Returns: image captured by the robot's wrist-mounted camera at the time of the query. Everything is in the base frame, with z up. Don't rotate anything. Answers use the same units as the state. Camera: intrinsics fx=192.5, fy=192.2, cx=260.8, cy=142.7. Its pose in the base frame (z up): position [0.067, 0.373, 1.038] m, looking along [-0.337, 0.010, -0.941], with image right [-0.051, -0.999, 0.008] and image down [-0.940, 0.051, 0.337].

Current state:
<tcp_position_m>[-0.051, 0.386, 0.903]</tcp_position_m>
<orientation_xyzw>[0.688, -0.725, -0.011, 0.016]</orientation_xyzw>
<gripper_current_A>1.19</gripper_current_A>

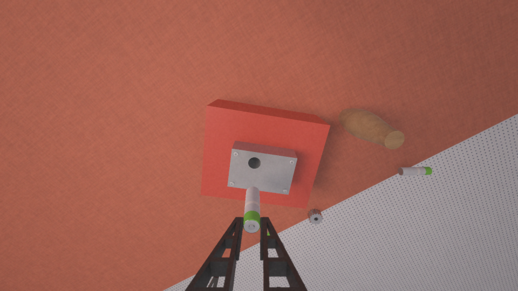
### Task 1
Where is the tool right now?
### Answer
[-0.051, 0.386, 0.903]
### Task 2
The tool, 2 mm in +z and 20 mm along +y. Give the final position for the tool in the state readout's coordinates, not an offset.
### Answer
[-0.051, 0.406, 0.905]
